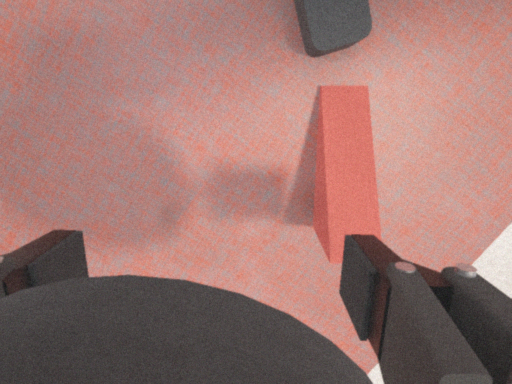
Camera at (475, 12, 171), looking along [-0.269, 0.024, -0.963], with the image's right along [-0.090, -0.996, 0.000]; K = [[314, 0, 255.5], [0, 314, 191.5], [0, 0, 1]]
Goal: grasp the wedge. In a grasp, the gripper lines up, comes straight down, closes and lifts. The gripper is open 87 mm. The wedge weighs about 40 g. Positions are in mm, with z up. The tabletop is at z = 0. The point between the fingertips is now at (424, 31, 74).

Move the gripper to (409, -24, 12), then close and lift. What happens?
It's held firmly, and lifts cleanly.
